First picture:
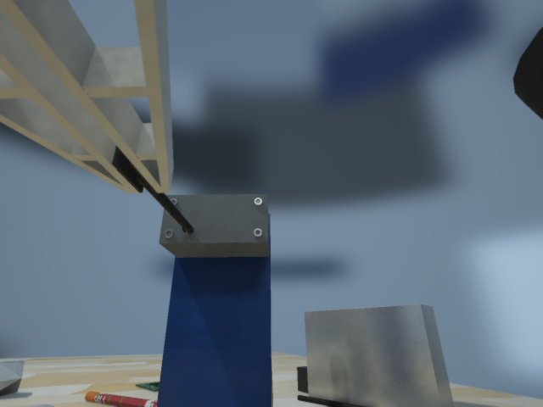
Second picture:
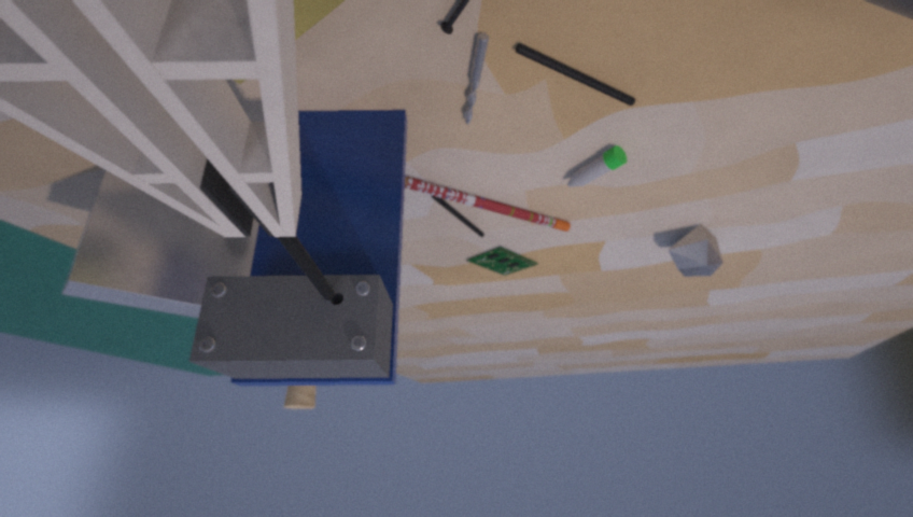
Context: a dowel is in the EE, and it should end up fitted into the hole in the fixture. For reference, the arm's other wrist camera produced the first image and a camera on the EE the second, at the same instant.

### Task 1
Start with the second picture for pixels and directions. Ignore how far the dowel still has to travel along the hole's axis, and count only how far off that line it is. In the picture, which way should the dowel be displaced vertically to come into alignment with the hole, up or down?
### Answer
Down
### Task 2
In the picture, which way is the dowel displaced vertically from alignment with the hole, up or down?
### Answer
Up
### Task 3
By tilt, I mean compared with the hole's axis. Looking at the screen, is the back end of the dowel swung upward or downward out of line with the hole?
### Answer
upward
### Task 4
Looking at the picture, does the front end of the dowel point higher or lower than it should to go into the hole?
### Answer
lower
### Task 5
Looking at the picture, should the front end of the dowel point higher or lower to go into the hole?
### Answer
higher
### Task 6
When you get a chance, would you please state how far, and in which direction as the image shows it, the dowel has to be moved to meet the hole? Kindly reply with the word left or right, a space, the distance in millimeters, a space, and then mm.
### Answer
right 2.8 mm
